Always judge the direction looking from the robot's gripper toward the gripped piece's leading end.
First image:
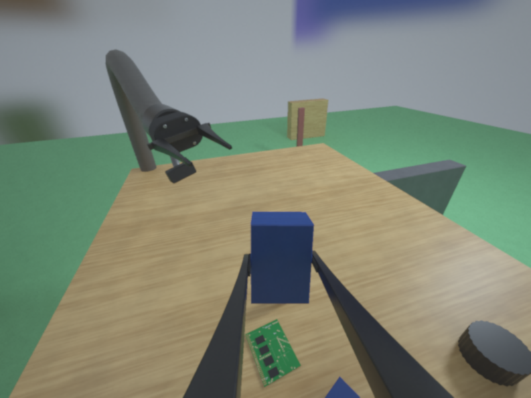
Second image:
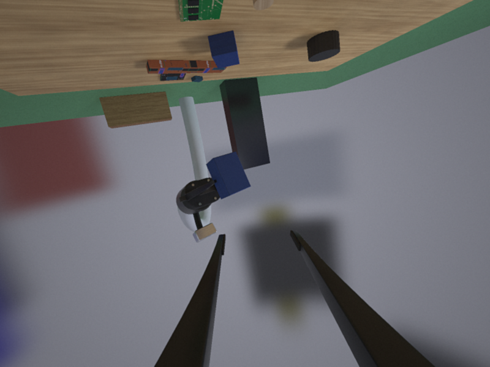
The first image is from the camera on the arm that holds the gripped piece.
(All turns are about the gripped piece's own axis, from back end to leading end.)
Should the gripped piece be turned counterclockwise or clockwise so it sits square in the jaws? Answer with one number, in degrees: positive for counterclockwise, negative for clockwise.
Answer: 2.9
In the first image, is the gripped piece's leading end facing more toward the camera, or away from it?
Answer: away
